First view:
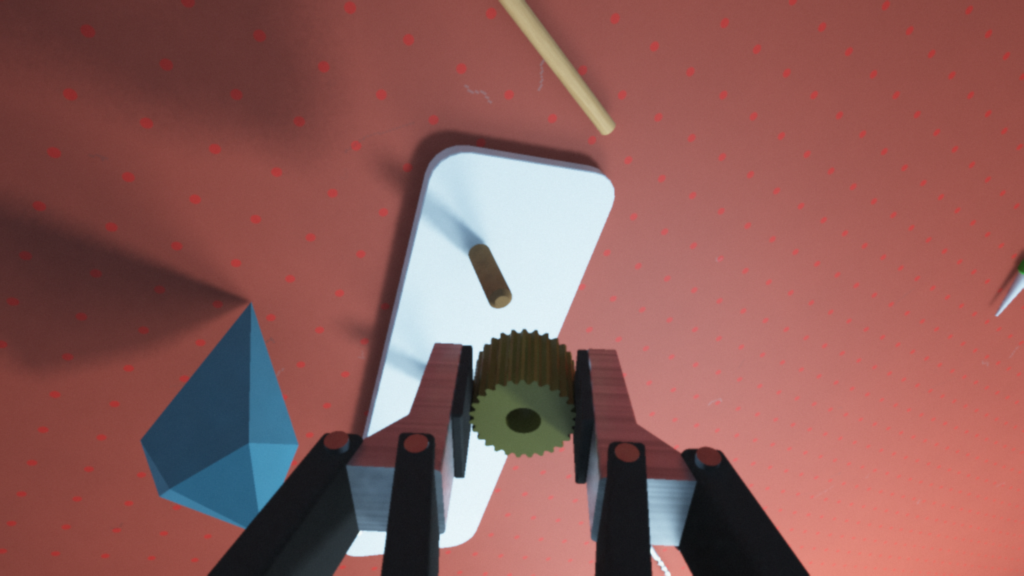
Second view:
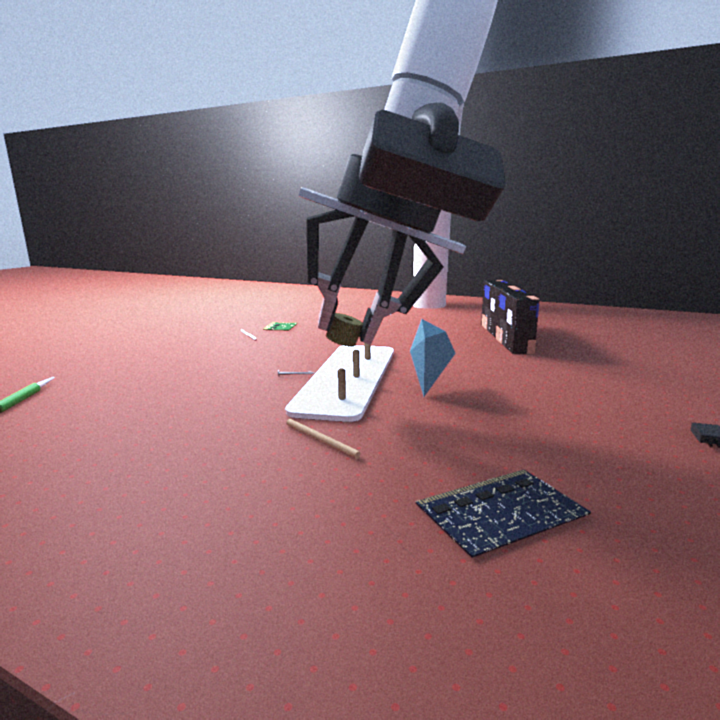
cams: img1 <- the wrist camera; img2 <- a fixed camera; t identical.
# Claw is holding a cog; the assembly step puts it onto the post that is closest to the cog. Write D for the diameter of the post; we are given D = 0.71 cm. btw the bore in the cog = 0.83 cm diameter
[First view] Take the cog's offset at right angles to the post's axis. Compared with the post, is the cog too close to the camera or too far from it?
Too far
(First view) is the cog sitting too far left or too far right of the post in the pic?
too far left
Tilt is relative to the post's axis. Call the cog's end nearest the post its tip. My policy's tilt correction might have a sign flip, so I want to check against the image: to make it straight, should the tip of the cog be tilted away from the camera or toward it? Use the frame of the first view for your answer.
The tip should be tilted toward the camera.
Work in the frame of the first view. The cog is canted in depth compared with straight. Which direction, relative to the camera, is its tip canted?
Away from the camera
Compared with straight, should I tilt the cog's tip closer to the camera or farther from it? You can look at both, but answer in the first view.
Closer to the camera.
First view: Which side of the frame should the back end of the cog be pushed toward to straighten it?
Right
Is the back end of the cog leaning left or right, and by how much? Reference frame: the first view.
Left, 17.1°
